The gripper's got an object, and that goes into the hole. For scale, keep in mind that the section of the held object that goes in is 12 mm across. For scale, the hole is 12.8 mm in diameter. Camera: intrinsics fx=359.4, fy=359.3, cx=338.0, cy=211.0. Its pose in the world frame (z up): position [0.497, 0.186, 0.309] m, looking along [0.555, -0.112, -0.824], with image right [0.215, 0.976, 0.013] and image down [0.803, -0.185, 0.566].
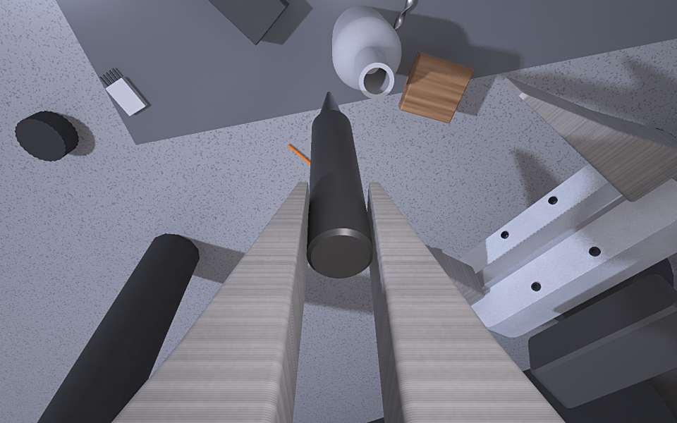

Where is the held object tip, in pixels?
(329,94)
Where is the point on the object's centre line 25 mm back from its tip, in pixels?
(330,113)
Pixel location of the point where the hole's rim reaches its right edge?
(389,78)
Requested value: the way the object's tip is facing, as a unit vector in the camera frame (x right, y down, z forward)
[-0.04, -0.59, 0.81]
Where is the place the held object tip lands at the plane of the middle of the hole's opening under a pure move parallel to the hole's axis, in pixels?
(329,88)
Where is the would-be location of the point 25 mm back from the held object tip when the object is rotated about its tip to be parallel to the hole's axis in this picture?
(328,112)
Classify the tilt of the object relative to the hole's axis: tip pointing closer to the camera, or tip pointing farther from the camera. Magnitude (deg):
2° closer
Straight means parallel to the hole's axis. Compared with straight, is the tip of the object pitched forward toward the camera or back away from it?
The tip is pitched forward toward the camera.
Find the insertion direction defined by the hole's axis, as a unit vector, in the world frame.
[0.00, 0.00, -1.00]
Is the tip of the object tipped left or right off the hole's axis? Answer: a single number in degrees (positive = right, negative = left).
-1
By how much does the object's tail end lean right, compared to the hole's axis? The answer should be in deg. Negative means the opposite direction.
1
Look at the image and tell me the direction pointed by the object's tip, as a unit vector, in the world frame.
[-0.03, -0.02, -1.00]
